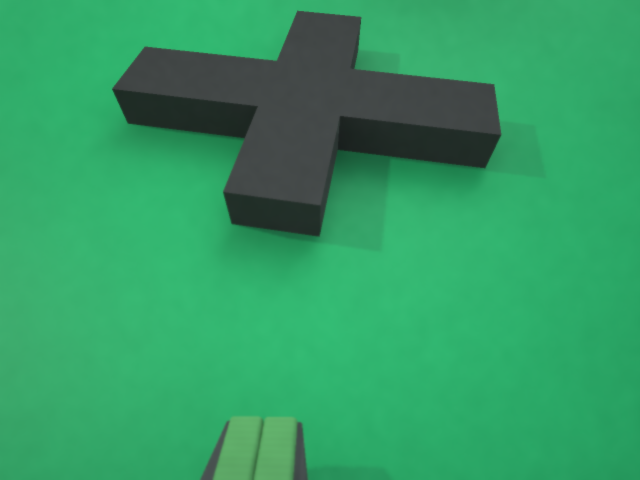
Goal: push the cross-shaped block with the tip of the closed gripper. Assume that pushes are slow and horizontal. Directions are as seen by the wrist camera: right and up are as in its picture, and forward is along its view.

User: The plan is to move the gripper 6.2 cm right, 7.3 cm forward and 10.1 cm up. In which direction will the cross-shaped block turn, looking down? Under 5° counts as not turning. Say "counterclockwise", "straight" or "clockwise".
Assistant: counterclockwise

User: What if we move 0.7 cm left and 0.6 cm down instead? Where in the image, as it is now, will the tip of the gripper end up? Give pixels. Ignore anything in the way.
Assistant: [231, 477]

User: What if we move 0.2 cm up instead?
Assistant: [265, 440]

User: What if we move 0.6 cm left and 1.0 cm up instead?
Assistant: [235, 399]

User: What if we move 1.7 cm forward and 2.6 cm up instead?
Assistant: [274, 308]
